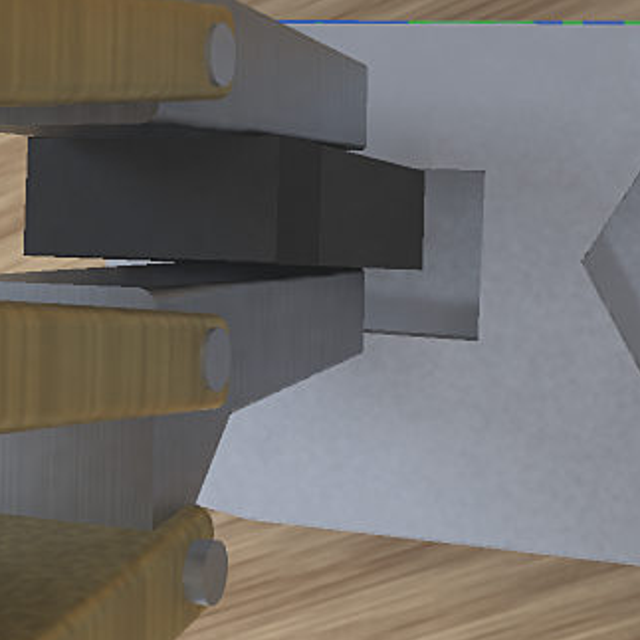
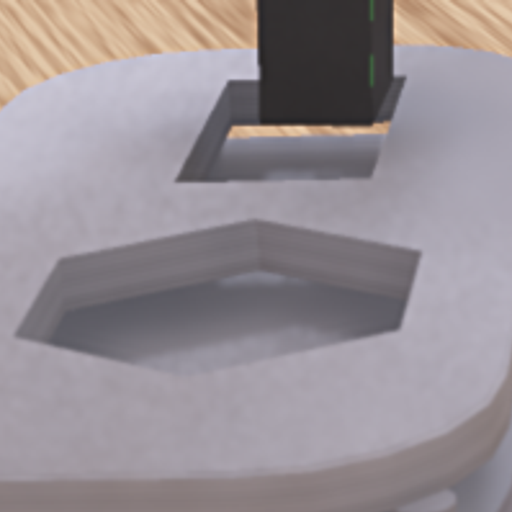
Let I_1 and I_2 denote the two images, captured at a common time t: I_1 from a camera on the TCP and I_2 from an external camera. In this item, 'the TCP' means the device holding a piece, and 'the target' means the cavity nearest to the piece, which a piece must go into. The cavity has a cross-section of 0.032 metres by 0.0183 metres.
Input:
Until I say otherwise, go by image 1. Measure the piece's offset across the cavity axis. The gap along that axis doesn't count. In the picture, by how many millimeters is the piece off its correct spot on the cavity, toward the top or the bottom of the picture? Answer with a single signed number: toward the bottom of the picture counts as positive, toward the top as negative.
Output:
-3 mm
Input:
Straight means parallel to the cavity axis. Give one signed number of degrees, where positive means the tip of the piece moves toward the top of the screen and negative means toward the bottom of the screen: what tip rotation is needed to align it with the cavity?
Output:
3
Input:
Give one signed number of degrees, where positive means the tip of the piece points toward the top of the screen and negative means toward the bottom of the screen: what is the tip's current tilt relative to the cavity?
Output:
-3
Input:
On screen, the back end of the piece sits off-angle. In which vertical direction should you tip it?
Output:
Down
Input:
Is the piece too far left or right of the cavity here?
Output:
left
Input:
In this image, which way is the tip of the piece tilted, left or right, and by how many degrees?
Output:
Right, 7 degrees
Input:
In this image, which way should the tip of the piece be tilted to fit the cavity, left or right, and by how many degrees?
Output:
Left, 7 degrees
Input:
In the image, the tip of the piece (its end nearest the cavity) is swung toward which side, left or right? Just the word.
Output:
right
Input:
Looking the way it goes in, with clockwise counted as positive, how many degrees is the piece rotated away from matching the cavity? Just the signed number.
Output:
-2
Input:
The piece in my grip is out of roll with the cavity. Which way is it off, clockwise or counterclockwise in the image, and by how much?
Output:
Counterclockwise, by 2°.
